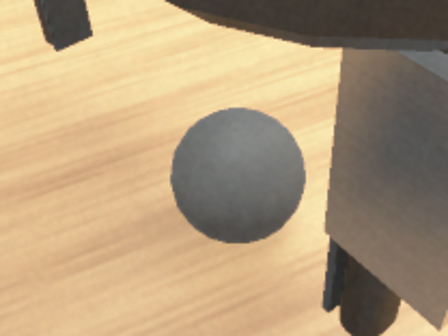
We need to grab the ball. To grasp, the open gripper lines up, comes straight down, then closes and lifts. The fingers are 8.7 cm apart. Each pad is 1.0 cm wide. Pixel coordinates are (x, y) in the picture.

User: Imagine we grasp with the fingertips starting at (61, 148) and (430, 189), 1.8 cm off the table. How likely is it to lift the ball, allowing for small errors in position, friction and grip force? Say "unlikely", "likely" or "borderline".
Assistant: likely
